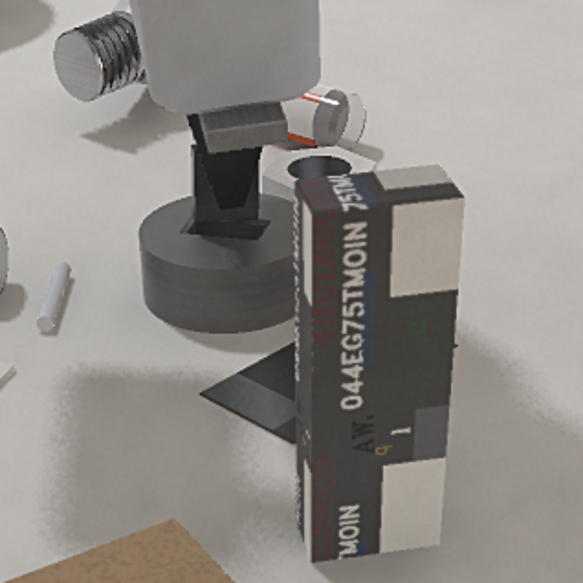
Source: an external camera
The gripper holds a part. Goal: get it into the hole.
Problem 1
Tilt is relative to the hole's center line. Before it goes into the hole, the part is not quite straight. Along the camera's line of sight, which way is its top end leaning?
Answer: Away from the camera

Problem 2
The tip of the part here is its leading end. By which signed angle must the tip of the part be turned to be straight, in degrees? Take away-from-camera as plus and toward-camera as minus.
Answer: +9°

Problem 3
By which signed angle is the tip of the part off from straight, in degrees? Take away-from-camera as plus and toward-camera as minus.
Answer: -9°
